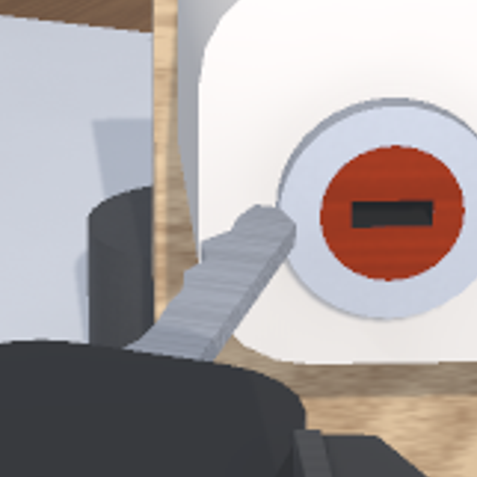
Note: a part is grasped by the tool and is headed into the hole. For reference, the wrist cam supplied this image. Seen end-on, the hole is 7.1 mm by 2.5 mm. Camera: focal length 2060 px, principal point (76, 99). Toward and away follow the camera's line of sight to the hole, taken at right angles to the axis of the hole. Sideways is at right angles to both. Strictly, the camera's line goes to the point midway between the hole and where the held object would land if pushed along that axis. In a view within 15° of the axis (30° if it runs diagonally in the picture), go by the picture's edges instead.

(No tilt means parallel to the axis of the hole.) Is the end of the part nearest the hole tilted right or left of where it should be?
right
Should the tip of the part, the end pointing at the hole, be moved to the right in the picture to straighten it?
No
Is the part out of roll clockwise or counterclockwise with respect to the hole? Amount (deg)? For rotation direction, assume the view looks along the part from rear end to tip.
0 degrees
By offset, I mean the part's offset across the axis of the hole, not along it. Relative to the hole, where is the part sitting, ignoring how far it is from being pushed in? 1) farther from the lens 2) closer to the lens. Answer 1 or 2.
2
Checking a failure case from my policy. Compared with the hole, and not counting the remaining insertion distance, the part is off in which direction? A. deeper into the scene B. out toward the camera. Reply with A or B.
B
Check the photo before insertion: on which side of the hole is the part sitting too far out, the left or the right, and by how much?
The left, 10 mm
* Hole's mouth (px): (392, 213)
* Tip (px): (266, 216)
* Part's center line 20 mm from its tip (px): (195, 310)
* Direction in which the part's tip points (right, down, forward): [0.35, -0.30, 0.89]
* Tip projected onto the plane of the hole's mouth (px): (260, 192)
